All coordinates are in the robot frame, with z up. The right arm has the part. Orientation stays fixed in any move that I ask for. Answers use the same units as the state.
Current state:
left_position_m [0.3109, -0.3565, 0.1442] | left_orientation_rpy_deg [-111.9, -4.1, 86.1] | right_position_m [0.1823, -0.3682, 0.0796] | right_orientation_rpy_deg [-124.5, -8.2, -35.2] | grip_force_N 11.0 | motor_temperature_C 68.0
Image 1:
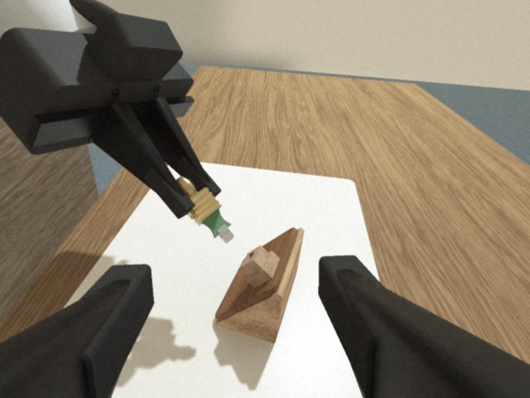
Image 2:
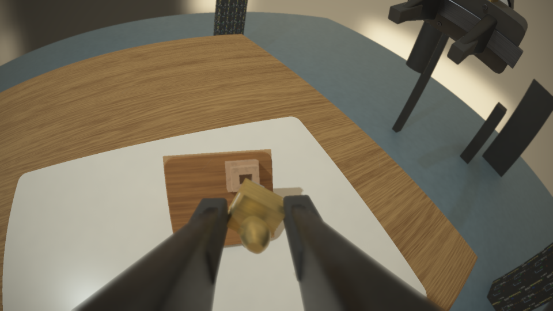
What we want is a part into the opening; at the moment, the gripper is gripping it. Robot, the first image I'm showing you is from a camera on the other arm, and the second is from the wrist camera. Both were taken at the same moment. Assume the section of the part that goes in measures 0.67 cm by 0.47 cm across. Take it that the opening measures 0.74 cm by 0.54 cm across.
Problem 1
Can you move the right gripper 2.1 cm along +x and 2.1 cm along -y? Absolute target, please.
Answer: [0.2033, -0.3892, 0.0796]

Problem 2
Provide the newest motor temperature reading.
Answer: 68.0 C
